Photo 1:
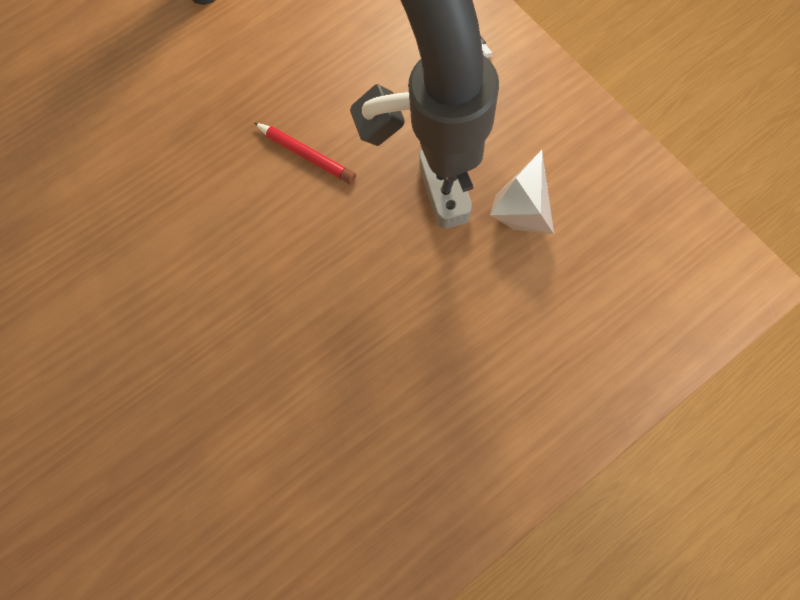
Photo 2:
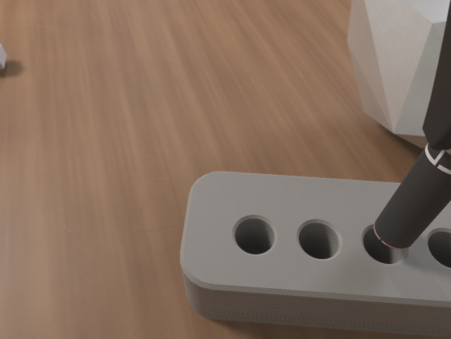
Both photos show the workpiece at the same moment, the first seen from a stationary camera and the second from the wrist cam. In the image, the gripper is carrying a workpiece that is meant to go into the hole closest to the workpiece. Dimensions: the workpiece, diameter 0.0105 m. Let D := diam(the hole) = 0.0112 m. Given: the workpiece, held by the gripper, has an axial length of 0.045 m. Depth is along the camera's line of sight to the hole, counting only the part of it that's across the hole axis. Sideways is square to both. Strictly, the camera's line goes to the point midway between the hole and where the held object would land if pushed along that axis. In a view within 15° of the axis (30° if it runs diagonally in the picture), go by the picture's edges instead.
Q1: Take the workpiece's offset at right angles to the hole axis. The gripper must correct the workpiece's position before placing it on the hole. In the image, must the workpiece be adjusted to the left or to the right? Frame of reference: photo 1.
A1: To the left
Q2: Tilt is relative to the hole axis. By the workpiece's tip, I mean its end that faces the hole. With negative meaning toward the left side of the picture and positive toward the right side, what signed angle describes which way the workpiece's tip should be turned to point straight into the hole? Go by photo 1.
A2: +6°
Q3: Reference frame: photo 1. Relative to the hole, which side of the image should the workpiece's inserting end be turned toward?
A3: Right
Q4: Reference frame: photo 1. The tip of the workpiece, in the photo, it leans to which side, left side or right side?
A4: left
